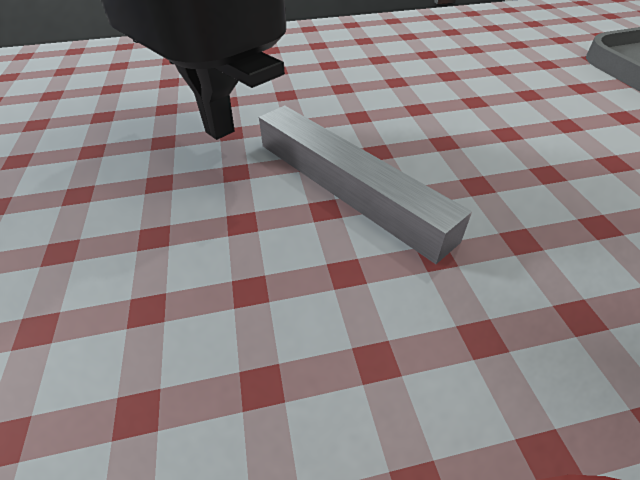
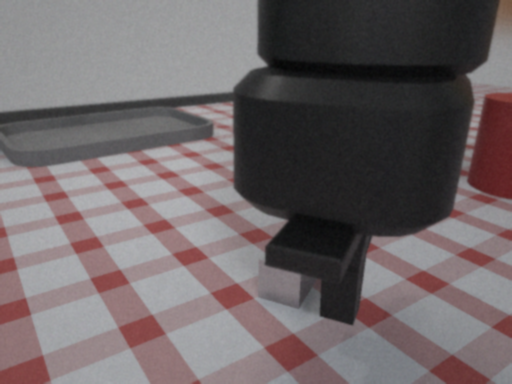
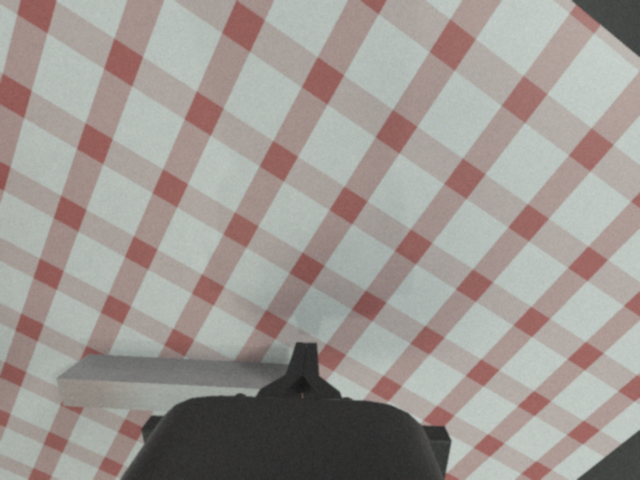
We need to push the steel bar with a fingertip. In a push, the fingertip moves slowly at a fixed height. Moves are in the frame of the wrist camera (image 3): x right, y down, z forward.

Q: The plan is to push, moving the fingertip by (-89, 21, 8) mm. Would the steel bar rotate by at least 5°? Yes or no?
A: No
